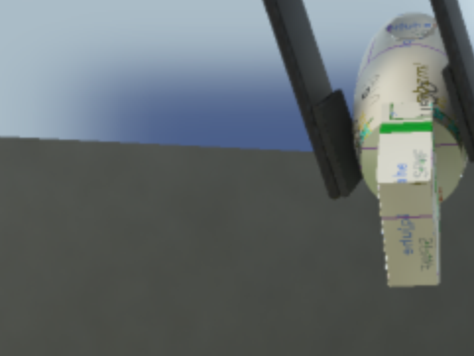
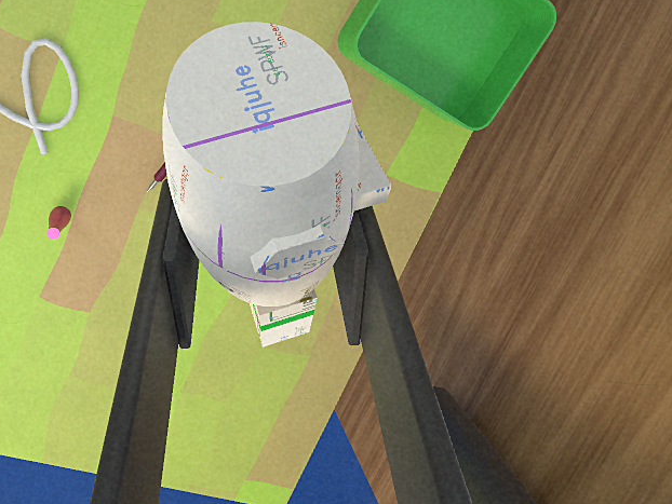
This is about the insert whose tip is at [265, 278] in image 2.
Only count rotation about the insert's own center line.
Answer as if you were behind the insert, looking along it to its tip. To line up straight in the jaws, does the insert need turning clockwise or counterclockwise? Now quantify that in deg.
clockwise, 16 deg

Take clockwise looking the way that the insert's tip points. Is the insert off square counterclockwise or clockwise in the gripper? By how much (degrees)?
counterclockwise, 16 deg

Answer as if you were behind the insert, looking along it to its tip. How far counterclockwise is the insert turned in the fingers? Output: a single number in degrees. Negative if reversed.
16

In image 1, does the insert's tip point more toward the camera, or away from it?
toward
